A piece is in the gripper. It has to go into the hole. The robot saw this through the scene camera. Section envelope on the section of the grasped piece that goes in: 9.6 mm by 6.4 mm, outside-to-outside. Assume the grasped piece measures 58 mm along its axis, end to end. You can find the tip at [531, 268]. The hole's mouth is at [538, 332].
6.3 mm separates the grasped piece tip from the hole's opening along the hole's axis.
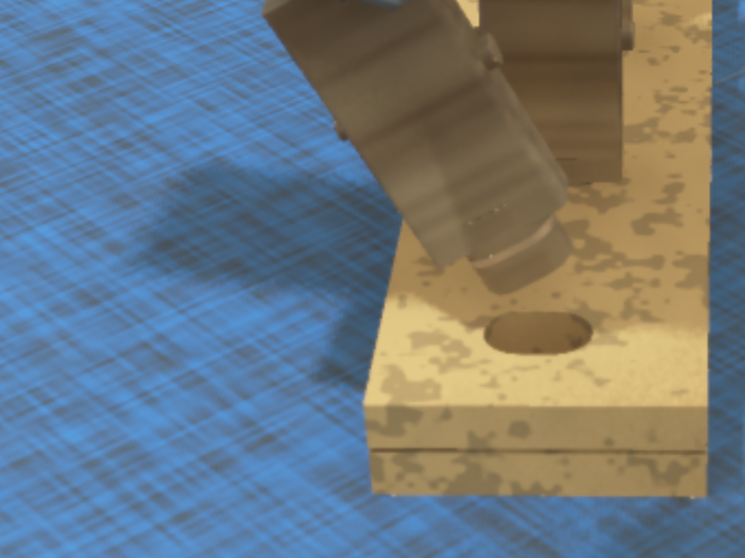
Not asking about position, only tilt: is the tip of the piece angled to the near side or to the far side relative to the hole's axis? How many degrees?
4 deg to the near side
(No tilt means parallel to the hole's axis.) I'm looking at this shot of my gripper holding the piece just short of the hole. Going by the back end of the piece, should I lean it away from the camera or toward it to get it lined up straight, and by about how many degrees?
Toward the camera, 4°
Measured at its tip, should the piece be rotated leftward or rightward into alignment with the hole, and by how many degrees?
Leftward, 28°
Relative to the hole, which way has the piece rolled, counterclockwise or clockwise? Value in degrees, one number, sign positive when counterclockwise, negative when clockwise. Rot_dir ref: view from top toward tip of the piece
2
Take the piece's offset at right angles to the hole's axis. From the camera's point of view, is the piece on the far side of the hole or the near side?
The far side
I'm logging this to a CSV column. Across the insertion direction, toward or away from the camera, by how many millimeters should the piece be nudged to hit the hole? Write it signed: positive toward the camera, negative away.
2
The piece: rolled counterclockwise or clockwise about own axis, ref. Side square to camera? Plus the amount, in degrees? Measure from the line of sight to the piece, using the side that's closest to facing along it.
18 deg clockwise
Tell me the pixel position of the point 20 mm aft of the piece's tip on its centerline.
[424, 104]
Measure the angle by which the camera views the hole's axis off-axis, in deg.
57
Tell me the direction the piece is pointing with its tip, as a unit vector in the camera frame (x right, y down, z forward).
[0.49, 0.70, 0.51]
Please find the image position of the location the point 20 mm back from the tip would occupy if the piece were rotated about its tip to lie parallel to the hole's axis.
[522, 83]
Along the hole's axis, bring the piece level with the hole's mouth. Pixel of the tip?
[534, 322]
